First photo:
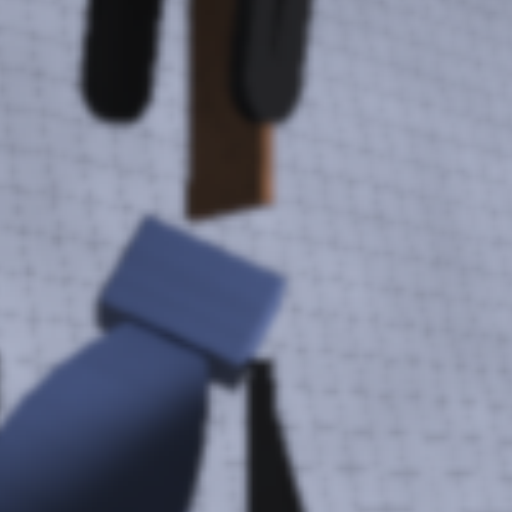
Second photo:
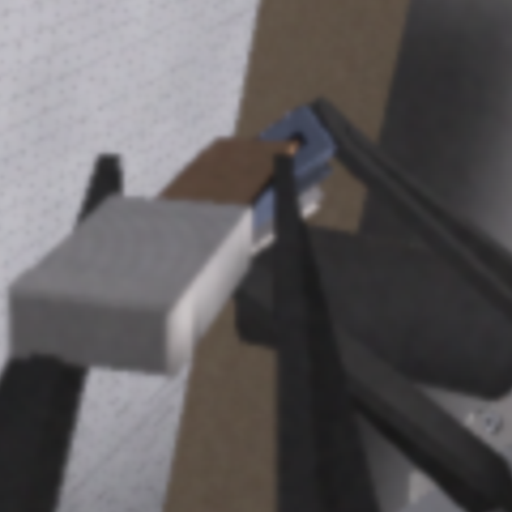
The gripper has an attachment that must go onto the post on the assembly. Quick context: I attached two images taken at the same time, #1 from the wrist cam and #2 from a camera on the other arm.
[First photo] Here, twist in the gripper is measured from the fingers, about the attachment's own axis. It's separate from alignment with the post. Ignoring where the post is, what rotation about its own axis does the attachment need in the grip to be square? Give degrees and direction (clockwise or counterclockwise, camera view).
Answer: 3° counterclockwise
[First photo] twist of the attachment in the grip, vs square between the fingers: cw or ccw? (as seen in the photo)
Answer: cw
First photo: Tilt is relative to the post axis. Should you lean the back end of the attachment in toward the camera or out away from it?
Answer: away
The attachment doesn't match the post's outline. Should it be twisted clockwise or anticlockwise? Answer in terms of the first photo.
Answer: anticlockwise
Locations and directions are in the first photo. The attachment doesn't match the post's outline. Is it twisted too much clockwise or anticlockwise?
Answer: clockwise
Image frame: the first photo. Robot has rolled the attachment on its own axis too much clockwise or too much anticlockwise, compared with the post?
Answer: clockwise
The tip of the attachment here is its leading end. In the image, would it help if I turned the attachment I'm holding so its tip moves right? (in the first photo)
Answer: No
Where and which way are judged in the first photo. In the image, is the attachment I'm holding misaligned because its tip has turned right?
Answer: Yes
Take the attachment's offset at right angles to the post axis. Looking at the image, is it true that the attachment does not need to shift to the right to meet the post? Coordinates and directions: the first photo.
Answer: No
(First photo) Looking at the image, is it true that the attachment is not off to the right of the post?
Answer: Yes
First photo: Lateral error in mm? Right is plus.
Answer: -1.8 mm
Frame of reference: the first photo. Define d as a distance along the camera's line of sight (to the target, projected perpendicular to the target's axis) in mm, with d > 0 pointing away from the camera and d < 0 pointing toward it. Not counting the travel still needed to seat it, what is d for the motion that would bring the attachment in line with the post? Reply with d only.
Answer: 3.7
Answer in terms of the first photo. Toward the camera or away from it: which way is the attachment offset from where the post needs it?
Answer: Toward
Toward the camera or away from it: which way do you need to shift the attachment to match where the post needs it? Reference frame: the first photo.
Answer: Away
